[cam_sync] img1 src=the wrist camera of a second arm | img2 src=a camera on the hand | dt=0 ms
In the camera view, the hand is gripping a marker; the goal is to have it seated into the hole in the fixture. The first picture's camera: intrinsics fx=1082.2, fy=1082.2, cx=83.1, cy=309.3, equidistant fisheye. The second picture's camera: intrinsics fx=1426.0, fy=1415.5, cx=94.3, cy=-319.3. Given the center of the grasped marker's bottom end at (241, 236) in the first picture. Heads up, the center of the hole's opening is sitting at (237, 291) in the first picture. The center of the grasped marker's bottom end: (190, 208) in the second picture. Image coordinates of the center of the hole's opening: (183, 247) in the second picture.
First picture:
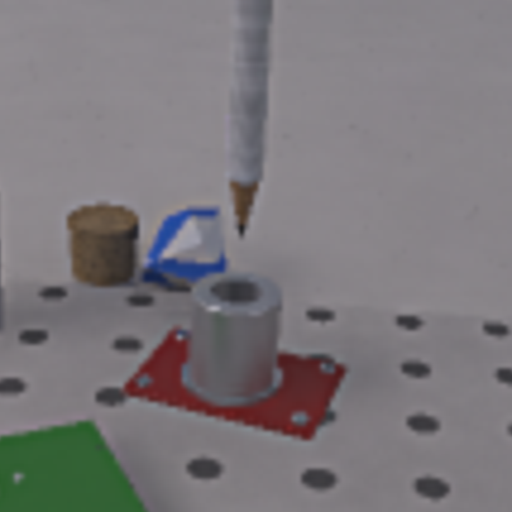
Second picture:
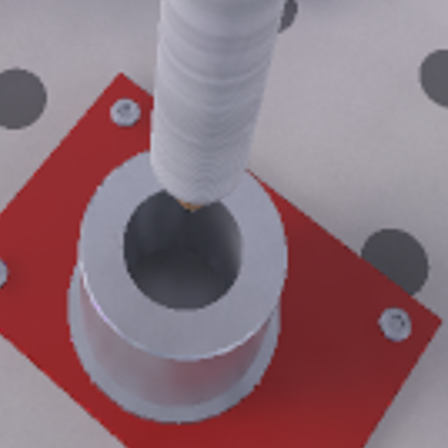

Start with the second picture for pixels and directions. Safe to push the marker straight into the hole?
Yes. It's lined up and straight, so guide it straight in.
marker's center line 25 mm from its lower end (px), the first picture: (245, 159)
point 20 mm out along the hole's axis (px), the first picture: (240, 232)
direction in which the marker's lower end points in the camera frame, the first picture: [0.01, 0.88, 0.48]
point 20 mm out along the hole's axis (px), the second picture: (190, 200)
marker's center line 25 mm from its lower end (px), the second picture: (200, 138)
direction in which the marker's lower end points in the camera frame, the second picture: [0.00, 0.61, 0.79]
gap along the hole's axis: 19 mm
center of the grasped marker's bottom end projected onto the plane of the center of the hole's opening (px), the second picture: (183, 252)
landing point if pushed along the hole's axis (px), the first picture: (237, 292)
